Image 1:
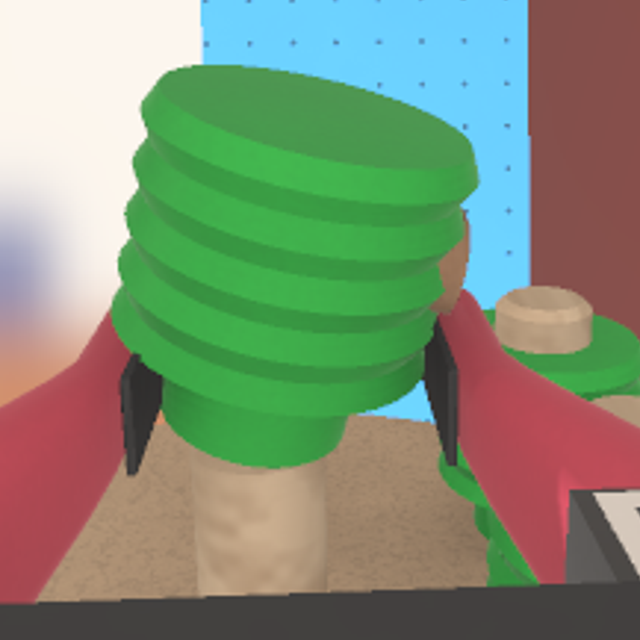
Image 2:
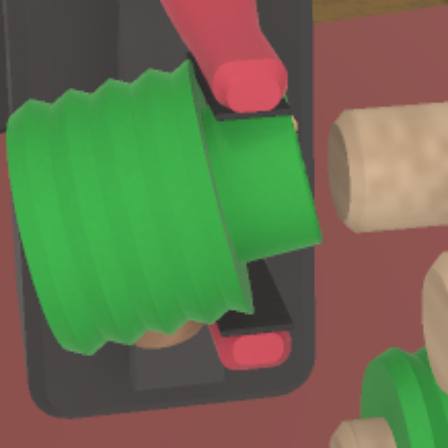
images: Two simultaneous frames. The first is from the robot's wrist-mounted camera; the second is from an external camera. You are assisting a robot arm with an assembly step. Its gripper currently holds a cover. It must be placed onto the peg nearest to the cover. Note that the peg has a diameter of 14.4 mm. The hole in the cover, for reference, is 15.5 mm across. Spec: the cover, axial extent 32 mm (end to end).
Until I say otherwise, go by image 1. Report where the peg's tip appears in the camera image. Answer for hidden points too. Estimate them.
[257, 428]
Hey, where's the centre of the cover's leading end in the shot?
[253, 411]
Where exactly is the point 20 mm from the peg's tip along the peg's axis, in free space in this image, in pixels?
[250, 247]
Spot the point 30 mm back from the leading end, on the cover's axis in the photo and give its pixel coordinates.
[314, 133]
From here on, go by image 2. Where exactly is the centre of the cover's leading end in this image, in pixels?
[303, 164]
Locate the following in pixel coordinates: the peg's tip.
[338, 172]
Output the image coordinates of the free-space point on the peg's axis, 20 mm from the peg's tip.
[169, 186]
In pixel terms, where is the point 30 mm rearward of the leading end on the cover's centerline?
[58, 226]
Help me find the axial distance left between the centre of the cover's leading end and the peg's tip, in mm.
3 mm
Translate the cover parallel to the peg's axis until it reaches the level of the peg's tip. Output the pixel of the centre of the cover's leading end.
[332, 161]
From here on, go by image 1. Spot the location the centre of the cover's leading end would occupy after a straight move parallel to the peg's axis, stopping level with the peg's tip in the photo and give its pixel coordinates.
[254, 442]
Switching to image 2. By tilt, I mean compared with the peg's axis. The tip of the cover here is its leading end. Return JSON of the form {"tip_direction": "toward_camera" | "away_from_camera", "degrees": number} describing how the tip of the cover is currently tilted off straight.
{"tip_direction": "toward_camera", "degrees": 12}
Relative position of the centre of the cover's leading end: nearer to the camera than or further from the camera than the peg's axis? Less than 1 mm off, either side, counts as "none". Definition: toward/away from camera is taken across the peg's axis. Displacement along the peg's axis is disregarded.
Further
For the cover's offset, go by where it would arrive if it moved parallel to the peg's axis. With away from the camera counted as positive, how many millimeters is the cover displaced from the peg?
3 mm
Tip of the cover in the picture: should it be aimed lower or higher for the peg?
lower
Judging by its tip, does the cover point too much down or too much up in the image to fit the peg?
up
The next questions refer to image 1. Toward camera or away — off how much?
3 mm toward the camera.
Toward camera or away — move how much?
3 mm away from the camera.
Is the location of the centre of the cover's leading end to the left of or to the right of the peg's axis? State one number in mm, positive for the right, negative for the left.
0
